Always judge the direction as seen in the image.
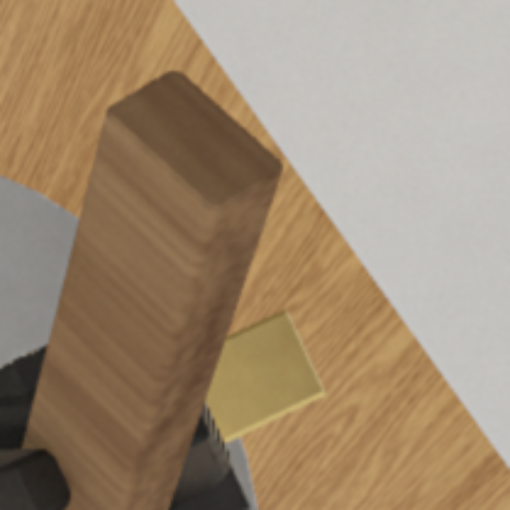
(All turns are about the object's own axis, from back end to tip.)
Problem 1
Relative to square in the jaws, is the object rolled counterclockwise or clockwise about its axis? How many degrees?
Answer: counterclockwise, 8°
